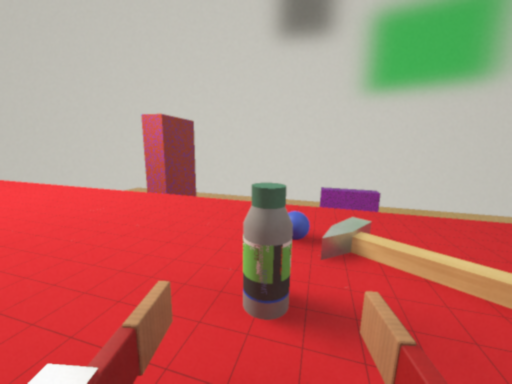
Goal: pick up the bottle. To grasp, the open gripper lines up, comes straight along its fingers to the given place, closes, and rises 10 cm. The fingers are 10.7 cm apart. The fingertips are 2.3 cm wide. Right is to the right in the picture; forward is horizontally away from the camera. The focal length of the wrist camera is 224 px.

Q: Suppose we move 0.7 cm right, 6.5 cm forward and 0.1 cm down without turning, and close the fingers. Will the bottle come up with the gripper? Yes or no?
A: Yes

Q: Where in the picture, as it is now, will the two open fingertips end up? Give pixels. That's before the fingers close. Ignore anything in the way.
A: (207, 251) and (333, 257)
